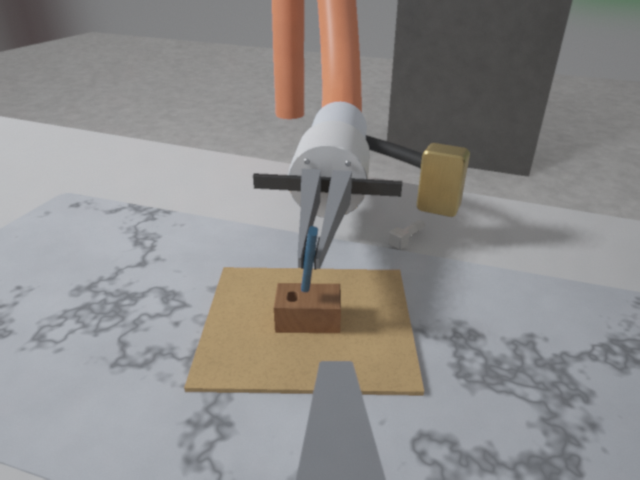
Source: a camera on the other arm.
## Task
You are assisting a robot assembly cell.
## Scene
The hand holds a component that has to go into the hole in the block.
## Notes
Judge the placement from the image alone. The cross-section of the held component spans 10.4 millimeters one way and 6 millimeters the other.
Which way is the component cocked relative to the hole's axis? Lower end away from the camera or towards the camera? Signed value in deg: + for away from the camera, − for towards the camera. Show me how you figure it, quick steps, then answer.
If it were straight, the component would be seen about 53° from end-on
It's seen about 48° from end-on
Its tail end leans 53 - 48 = 5° towards the camera, so its lower end points away from the camera
Final answer: 5
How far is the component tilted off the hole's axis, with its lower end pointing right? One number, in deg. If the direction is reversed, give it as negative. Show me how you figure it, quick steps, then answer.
Lower end at (305, 287)
30 mm back along its center line: (310, 252)
If it were straight, that would be at (305, 249)
The difference has a component of 5.2 px right
At about 1.57 px/mm, that's 5.2 / 1.57 = 3.3 mm
Its tail end leans asin(3.3 / 30) = 6° that way, so its lower end points left
Final answer: -6
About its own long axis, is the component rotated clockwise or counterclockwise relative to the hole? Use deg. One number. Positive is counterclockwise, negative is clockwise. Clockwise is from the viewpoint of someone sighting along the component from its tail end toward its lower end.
-5
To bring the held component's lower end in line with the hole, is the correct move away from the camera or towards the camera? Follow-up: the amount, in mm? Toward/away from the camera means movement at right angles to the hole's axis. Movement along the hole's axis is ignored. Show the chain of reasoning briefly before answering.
Lower end at (305, 287), hole at (292, 296)
Gap along the axis ≈ 9.2 mm
Pushed straight in, it lands at (305, 298)
Its miss has a component of 2.2 px towards the camera
Scale that way ≈ 0.91 px/mm
Offset = 2.2 / 0.91 = 2.4 mm
Final answer: away, 2.4 mm
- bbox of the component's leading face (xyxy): [300, 282, 310, 292]
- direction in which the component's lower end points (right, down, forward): [-0.13, 0.79, 0.60]
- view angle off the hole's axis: 52 degrees
